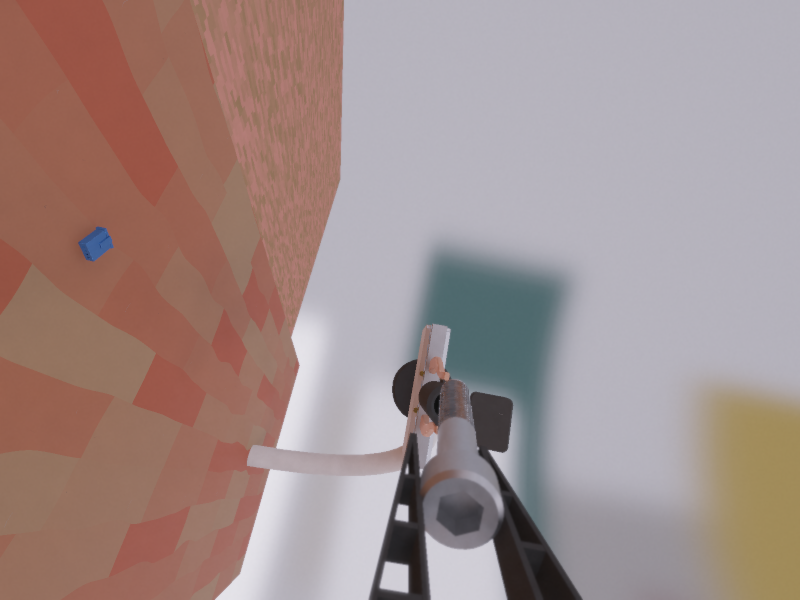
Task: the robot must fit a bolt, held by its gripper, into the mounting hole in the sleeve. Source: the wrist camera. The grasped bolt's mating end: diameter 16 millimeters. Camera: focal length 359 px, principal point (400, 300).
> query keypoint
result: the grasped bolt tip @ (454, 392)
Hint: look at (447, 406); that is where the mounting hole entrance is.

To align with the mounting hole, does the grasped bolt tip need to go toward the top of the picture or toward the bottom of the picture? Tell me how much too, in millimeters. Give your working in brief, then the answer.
Leading end at (454, 392), mounting hole at (447, 406)
Gap along the axis ≈ 23.9 mm
Pushed straight in, it lands at (448, 389)
Its miss has a component of 16.6 px toward the top of the picture
Scale that way ≈ 1.67 px/mm
Offset = 16.6 / 1.67 = 9.9 mm
So: down, 9.9 mm
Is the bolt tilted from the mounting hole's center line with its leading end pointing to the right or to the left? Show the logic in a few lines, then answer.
Leading end at (454, 392)
50 mm back along its center line: (456, 433)
If it were straight, that would be at (474, 399)
The difference has a component of 18.2 px to the left
At about 2.37 px/mm, that's 18.2 / 2.37 = 7.7 mm
Its back end leans asin(7.7 / 50) = 9° that way, so its leading end points to the right
So: right
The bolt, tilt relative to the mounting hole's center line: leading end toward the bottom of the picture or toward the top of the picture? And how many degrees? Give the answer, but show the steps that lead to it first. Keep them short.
Leading end at (454, 392)
50 mm back along its center line: (456, 433)
If it were straight, that would be at (474, 399)
The difference has a component of 35.3 px toward the bottom of the picture
At about 2.49 px/mm, that's 35.3 / 2.49 = 14.2 mm
Its back end leans asin(14.2 / 50) = 16° that way, so its leading end points toward the top of the picture
So: up, 16°
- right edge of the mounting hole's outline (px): (461, 406)
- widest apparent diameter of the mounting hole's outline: 28 px
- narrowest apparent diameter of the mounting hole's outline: 27 px
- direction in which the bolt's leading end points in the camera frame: [0.14, -0.10, 0.99]
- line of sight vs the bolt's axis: 20°
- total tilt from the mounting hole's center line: 19°
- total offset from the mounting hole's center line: 9.9 mm
